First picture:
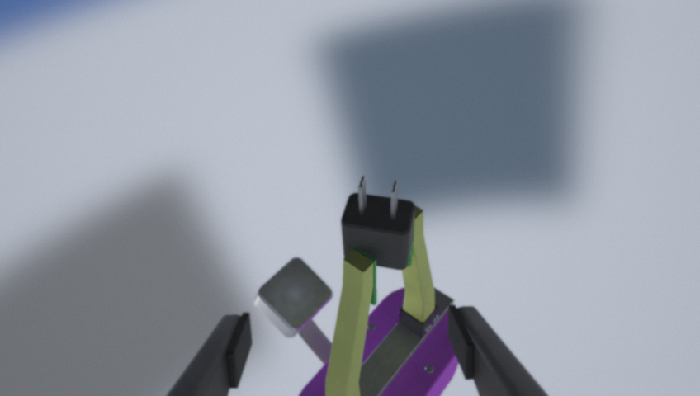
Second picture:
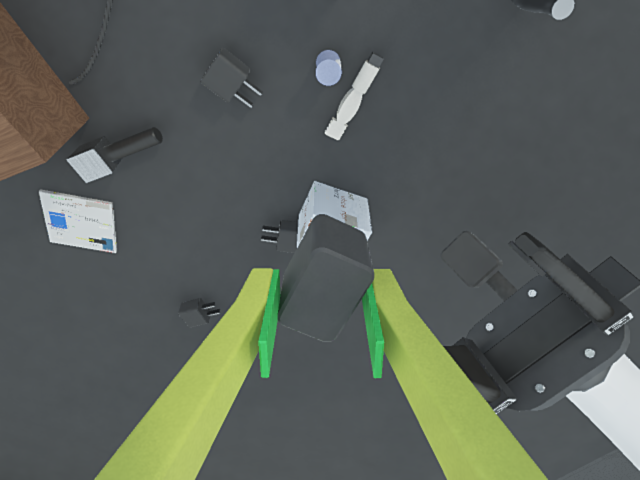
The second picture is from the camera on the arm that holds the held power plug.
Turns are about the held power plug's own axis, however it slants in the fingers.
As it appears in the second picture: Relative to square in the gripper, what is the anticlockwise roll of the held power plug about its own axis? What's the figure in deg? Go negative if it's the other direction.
-26
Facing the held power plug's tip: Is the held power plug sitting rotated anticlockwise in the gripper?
Yes
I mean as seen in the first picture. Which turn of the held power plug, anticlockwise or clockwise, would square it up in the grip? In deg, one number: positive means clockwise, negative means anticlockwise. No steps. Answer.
26
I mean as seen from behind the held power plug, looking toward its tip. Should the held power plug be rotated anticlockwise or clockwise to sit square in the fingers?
Anticlockwise
